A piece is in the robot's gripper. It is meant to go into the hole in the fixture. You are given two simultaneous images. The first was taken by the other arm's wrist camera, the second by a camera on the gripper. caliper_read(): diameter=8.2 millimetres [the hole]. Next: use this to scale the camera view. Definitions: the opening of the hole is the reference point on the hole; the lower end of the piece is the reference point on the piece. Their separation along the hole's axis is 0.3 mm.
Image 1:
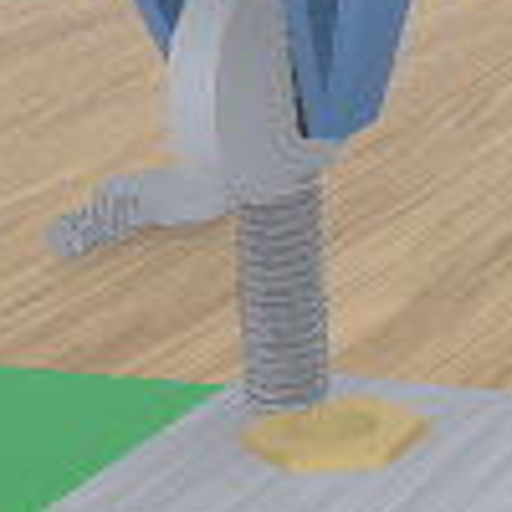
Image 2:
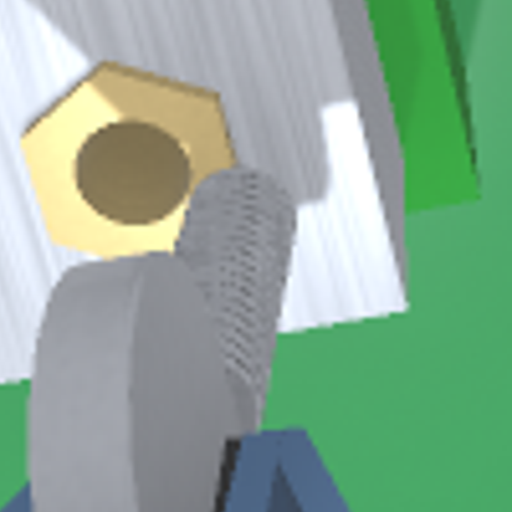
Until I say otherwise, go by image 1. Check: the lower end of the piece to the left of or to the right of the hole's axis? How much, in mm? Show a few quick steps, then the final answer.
Tip at (287, 396), hole at (332, 425)
Gap along the axis ≈ 0.3 mm
Pushed straight in, it lands at (287, 400)
Its miss has a component of 42.5 px to the left
Scale that way ≈ 11.32 px/mm
Offset = 42.5 / 11.32 = 3.8 mm
Final answer: 3.8 mm left
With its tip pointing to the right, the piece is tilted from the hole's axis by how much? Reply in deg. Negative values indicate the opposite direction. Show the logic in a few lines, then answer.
Tip at (287, 396)
30 mm back along its center line: (270, 74)
If it were straight, that would be at (260, 71)
The difference has a component of 10.1 px to the right
At about 11.65 px/mm, that's 10.1 / 11.65 = 0.9 mm
Its back end leans asin(0.9 / 30) = 2° that way, so its tip points to the left
Final answer: -2
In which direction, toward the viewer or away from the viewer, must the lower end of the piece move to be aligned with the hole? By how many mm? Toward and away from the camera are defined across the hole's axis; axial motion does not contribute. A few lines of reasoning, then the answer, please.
Image 1: tip at (287, 396), hole at (332, 425)
Image 2: tip at (242, 215), hole at (132, 173)
Let g be the gap along the axis, d the offset away from image 1's camera, and s the offset to the right in image 1
s ≈ -3.8 mm
In image 1 it looks 2.9 mm out along the axis: 0.93 g + 0.36 d = 2.9
In image 2 it looks 8.1 mm across the axis (right is positive): 0.85 d - 0.53 s = 8.1
Solving: g = 0.3 mm, d = 7.2 mm
Final answer: 7.2 mm toward
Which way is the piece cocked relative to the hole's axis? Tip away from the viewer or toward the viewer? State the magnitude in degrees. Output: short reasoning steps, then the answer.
Tip at (287, 396)
30 mm back along its center line: (270, 74)
If it were straight, that would be at (260, 71)
The difference has a component of 3.0 px toward the viewer
At about 2.45 px/mm, that's 3.0 / 2.45 = 1.2 mm
Its back end leans asin(1.2 / 30) = 2° that way, so its tip points away from the viewer
Final answer: 2° away
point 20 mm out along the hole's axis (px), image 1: (315, 205)
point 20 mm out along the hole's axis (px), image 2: (81, 354)
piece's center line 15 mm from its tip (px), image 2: (210, 346)
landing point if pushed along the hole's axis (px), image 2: (242, 212)
